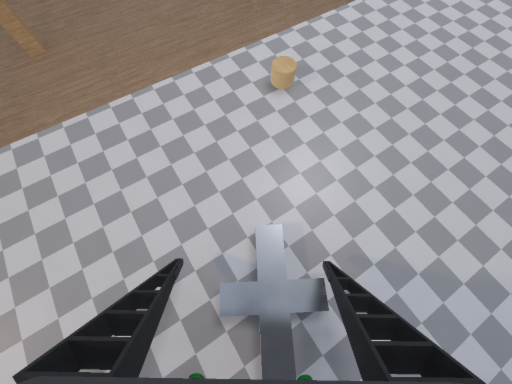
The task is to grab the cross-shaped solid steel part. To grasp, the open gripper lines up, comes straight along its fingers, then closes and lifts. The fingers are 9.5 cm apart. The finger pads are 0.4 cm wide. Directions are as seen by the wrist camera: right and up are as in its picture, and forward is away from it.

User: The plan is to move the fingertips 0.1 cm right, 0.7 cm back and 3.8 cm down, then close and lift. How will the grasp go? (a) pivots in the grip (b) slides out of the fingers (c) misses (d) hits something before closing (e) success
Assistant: e

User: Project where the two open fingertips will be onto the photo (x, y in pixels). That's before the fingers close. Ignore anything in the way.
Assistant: [181, 322] and [326, 325]

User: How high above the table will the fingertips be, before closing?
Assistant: 1.0 cm
